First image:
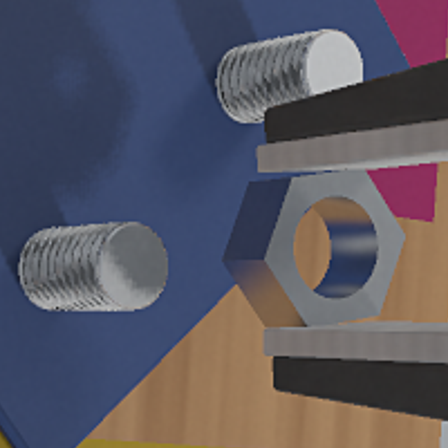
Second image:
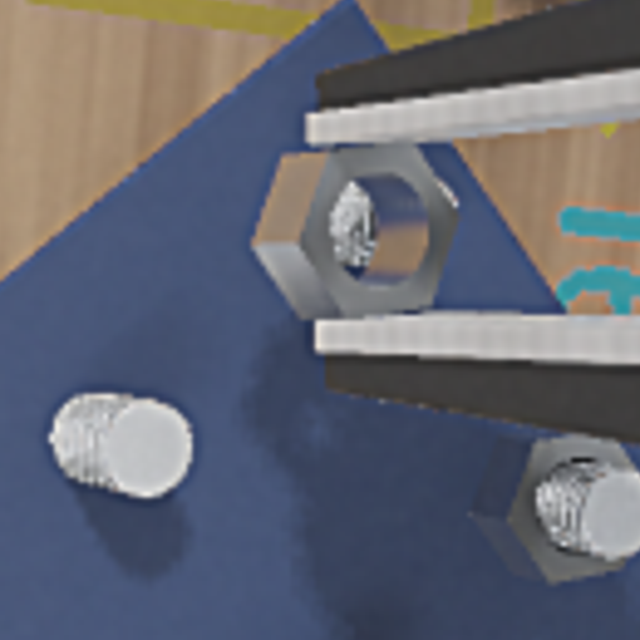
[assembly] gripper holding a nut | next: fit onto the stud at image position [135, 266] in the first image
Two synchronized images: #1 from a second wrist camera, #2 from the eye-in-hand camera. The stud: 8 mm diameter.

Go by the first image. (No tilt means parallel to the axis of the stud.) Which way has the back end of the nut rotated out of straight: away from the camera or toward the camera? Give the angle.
Toward the camera, 7°
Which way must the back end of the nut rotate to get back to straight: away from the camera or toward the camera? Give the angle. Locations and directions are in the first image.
Away from the camera, 7°
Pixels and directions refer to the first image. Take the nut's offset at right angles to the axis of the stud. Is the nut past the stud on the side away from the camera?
Yes
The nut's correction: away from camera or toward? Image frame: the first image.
Toward the camera.
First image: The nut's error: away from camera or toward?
Away from the camera.
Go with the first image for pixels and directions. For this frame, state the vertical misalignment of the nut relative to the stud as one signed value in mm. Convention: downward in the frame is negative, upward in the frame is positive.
+0.9 mm
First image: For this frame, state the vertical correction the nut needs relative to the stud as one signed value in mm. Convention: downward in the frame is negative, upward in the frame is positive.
-0.9 mm
